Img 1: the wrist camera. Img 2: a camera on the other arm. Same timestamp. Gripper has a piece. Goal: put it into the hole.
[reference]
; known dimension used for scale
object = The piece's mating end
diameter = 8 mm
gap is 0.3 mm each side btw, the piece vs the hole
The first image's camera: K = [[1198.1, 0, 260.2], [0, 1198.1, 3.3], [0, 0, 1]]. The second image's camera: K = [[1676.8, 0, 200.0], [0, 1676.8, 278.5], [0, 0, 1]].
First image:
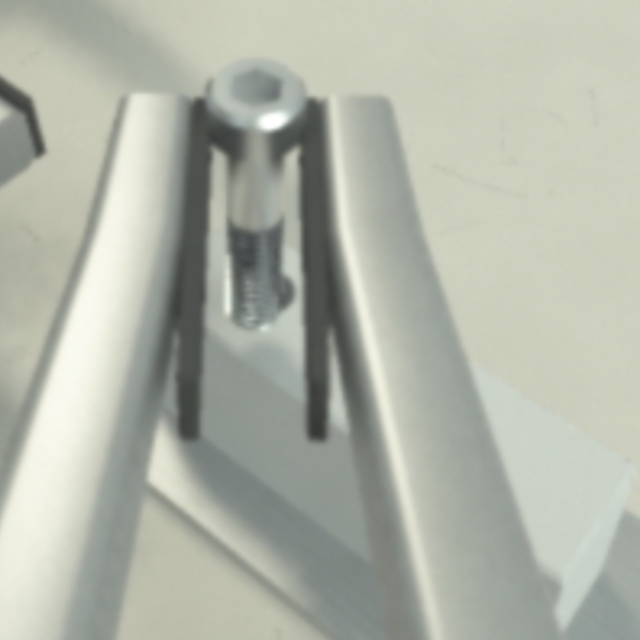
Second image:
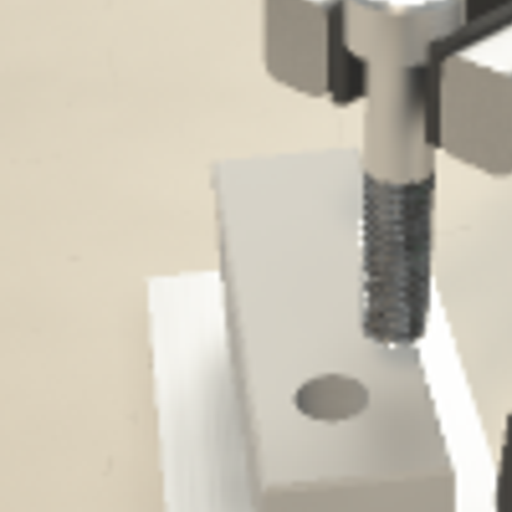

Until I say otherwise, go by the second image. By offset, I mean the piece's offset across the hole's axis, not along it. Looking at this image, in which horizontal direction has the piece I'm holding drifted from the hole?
To the right.

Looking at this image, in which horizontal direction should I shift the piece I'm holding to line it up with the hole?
To the left.

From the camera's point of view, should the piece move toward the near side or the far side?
Toward the near side.

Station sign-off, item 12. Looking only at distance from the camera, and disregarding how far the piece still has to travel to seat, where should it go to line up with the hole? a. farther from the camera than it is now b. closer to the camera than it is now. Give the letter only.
b

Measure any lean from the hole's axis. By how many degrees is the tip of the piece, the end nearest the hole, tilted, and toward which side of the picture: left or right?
2.0° to the left
